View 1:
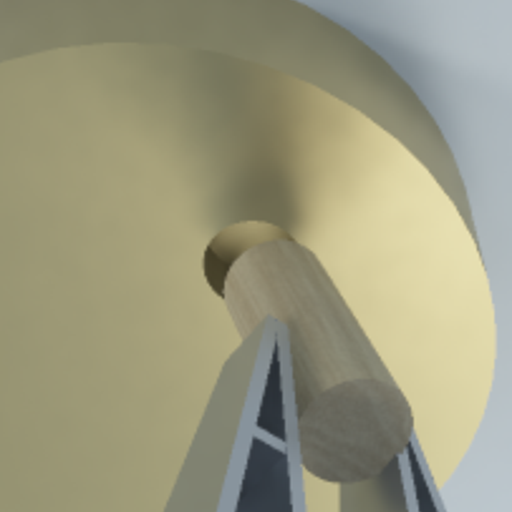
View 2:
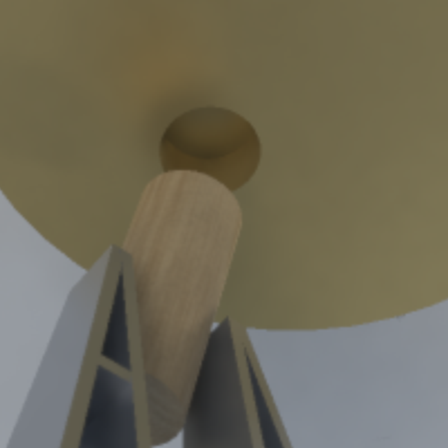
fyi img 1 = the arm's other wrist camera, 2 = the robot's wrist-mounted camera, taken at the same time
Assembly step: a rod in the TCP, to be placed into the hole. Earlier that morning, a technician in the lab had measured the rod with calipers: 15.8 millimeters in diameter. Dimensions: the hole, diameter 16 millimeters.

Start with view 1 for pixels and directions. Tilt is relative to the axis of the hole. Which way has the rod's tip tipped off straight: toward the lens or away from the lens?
Away from the lens, by 6°.

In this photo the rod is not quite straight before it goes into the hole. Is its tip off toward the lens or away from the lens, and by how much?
Away from the lens, 6°

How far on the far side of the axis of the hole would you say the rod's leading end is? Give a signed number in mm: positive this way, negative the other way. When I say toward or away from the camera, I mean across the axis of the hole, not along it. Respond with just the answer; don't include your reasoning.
-3

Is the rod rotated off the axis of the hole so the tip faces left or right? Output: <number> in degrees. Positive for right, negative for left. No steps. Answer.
-13

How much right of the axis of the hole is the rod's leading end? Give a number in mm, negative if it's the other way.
3
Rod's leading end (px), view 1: x=275, y=288
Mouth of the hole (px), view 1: x=254, y=266
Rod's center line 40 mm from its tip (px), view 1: x=352, y=428
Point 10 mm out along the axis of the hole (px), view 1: x=254, y=301
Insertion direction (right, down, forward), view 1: [-0.10, -0.69, 0.71]
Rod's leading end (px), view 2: x=191, y=212
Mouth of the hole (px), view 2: x=210, y=152
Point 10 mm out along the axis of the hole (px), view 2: x=212, y=188
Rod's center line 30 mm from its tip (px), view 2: x=145, y=350
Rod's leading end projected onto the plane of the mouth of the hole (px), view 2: x=189, y=170
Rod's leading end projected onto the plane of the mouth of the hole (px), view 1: x=274, y=247
